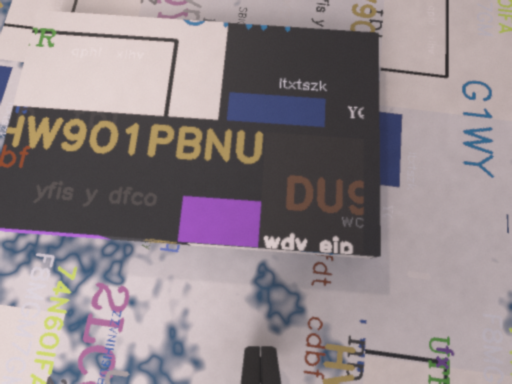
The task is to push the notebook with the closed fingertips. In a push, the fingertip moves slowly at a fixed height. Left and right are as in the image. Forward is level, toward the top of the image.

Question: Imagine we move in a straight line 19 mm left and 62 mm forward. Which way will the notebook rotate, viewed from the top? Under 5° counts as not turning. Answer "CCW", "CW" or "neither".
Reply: neither
